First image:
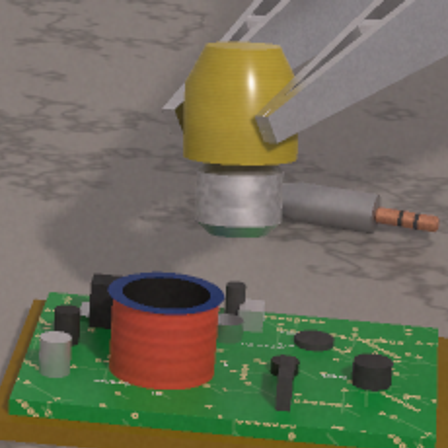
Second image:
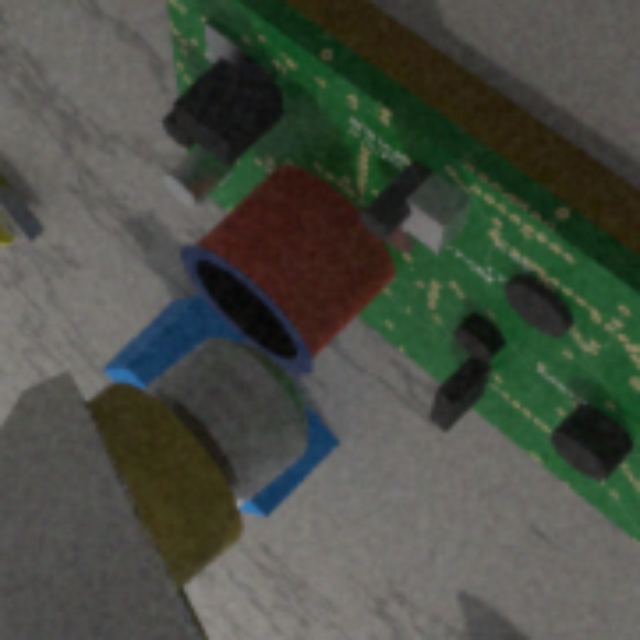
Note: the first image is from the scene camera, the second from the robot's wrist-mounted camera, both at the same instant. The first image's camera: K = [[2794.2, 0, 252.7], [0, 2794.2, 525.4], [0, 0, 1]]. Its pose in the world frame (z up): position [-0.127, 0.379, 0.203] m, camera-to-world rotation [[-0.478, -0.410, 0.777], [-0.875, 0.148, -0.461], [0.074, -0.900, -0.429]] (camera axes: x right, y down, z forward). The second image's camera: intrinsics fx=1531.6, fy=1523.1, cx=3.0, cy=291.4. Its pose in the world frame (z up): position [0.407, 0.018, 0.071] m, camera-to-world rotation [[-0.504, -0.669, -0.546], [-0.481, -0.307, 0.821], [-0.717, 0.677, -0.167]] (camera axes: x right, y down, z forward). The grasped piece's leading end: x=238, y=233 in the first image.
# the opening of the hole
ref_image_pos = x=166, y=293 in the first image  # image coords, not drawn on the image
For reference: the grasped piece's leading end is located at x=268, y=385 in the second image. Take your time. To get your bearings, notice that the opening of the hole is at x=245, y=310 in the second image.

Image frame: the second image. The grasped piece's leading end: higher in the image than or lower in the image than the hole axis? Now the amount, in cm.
0.78 cm lower
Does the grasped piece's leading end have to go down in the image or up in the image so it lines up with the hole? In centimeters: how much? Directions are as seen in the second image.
0.78 cm up
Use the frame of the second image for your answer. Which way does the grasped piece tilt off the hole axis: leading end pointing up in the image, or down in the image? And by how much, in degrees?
6° down
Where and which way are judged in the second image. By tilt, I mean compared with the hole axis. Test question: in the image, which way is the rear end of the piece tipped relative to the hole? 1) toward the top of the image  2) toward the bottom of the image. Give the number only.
1
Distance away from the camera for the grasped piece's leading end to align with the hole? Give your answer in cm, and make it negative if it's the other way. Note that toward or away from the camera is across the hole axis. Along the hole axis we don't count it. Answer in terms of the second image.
1.50
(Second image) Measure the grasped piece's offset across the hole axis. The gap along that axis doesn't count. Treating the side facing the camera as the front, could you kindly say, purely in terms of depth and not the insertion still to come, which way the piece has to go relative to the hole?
Toward the back
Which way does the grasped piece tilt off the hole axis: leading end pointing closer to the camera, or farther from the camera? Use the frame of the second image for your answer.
Farther
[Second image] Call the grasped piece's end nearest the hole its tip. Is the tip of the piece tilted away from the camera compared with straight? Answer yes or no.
yes
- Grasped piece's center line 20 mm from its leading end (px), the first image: x=241, y=124
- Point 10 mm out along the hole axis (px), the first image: x=169, y=241
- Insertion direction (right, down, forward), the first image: [-0.07, 0.90, 0.43]
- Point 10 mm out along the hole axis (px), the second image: x=186, y=367
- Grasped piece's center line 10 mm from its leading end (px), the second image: x=200, y=440
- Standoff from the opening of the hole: 0.84 cm
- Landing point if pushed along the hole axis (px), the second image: x=322, y=332
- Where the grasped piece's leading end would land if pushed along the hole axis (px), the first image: x=234, y=275
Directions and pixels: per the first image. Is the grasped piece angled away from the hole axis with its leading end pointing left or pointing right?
Right
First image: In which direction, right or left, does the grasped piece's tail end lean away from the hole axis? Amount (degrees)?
3° left
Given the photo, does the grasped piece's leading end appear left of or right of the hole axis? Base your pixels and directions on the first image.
Right
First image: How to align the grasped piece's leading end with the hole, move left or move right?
Left
